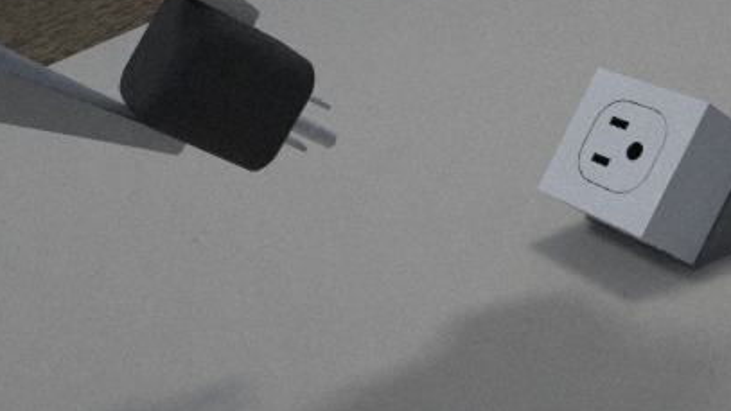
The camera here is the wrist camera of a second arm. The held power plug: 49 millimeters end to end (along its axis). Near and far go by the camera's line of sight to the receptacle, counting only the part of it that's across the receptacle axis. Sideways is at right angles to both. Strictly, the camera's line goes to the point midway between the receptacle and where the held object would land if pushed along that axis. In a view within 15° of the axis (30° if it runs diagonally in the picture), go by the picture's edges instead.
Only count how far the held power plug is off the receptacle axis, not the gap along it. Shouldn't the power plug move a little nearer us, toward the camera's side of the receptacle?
Yes

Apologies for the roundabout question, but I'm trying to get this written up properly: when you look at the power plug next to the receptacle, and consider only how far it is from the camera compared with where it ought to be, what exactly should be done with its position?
Move it closer to the camera

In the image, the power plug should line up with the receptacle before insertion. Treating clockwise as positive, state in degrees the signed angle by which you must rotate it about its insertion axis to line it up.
-6°

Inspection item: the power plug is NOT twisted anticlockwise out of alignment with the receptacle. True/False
True

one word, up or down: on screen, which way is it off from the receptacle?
down

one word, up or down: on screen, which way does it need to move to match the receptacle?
up

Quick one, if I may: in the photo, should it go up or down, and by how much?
Up, 37 mm
